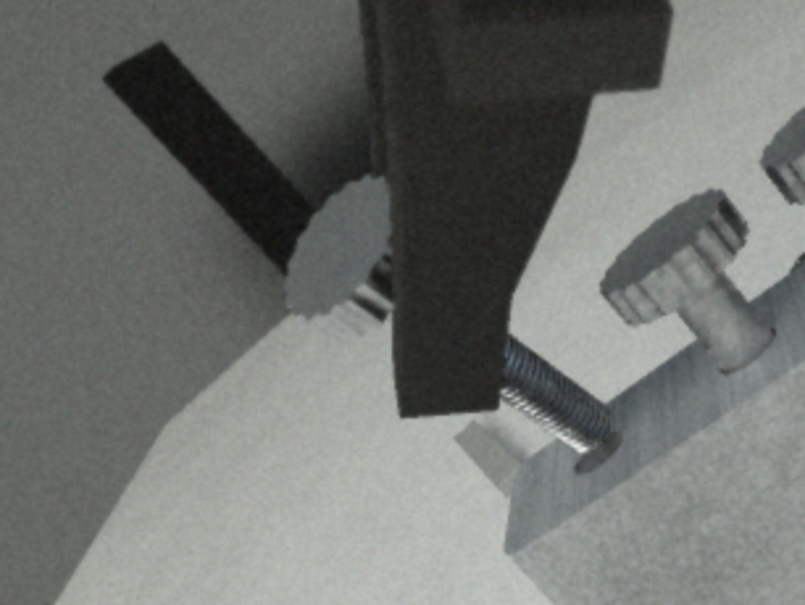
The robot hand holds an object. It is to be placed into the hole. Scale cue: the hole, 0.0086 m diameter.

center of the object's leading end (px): (591, 429)
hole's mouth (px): (598, 453)
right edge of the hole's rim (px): (622, 432)
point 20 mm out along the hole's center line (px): (507, 349)
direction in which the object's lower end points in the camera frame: [0.69, 0.36, 0.62]
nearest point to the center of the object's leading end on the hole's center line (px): (591, 444)
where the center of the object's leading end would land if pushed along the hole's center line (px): (599, 437)
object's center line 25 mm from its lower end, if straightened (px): (477, 299)
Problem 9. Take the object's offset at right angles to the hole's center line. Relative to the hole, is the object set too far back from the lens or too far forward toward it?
Too far back from the lens, 4.6 mm.
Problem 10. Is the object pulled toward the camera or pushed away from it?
pushed
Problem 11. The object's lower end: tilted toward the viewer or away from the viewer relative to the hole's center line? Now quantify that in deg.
23.9° away
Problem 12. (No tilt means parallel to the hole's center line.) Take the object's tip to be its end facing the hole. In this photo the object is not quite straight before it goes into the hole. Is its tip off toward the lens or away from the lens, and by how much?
Away from the lens, 23.9°
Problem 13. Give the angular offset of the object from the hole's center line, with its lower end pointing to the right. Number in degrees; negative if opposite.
+9.4
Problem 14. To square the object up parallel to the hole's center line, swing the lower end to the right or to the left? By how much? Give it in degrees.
9.4° left
